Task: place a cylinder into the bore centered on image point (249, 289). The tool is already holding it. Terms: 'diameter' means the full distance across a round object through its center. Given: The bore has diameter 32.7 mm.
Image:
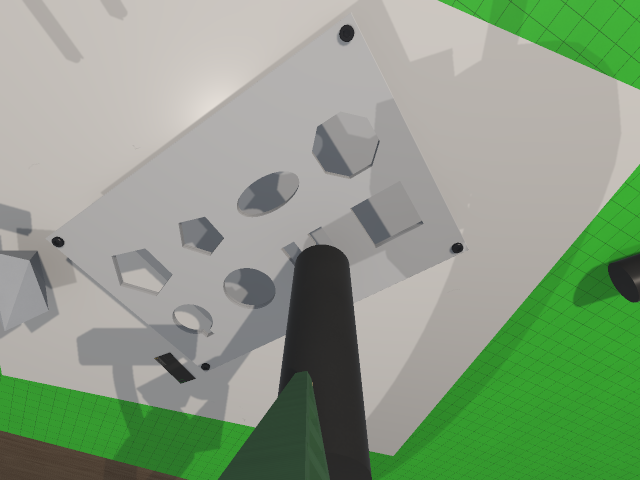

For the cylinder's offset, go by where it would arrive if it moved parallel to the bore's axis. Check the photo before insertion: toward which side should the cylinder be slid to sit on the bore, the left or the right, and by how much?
The left, 39.8 mm
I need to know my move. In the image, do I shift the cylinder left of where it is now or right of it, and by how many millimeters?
Left of it, 39.8 mm
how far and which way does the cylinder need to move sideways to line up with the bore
39.8 mm left
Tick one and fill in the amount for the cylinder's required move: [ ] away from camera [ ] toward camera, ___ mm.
Away from camera, 34.1 mm
